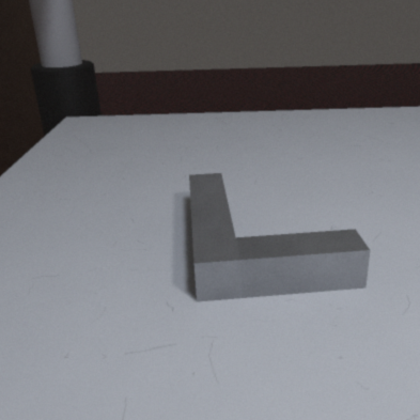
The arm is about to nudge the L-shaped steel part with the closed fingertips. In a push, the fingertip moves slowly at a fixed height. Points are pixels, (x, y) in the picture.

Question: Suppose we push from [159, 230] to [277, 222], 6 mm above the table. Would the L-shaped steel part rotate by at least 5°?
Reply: Yes.
